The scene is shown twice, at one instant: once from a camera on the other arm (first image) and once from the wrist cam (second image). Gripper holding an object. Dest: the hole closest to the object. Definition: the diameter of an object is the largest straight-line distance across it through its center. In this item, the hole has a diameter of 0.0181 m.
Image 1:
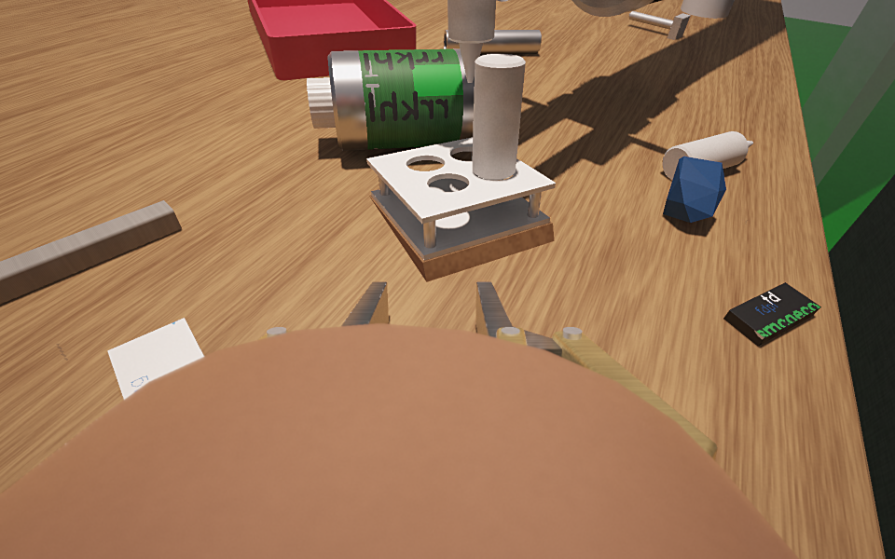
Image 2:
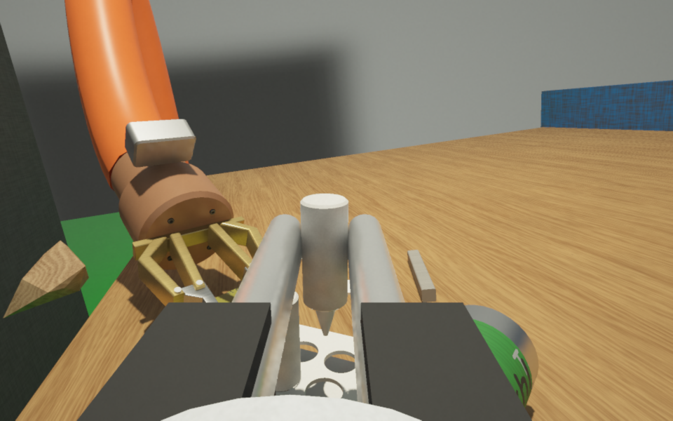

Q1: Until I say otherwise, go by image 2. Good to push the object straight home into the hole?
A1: Yes. It's lined up and straight, so push it straight in.
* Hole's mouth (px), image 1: (468, 153)
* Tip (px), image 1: (470, 82)
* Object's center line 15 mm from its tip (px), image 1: (470, 44)
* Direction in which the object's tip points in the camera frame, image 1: [0.01, 0.78, 0.62]
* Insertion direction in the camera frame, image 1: [0.01, 0.79, 0.62]
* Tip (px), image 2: (325, 334)
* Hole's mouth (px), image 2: (323, 391)
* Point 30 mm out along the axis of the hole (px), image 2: (323, 336)
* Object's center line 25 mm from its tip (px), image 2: (325, 284)
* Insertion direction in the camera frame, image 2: [0.00, 0.95, 0.30]
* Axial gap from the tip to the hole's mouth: 31.9 mm
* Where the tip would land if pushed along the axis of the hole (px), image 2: (326, 393)
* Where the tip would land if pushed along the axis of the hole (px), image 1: (468, 152)
